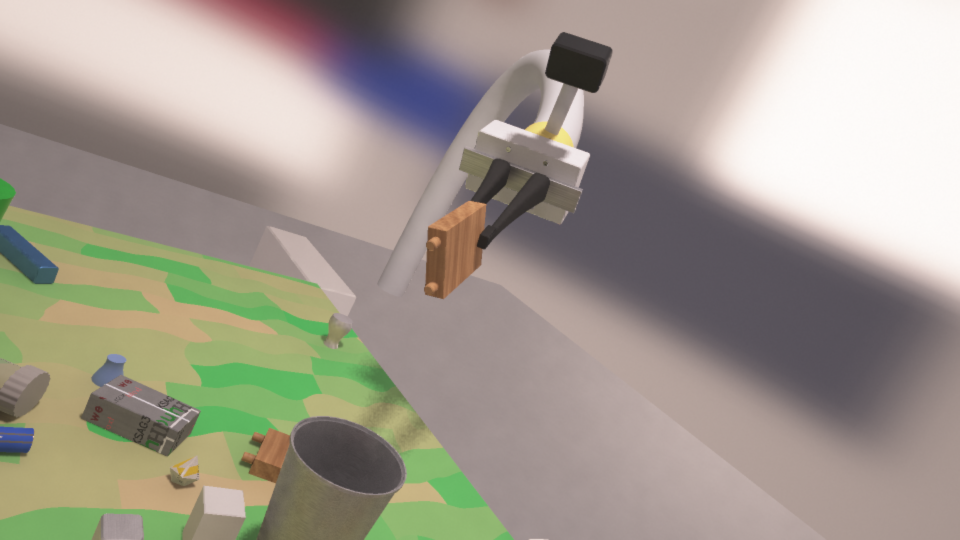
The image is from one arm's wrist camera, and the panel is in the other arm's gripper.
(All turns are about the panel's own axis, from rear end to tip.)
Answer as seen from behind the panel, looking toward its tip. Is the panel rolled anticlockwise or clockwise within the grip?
Clockwise
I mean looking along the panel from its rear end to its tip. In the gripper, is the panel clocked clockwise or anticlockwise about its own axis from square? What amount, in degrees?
12 degrees clockwise
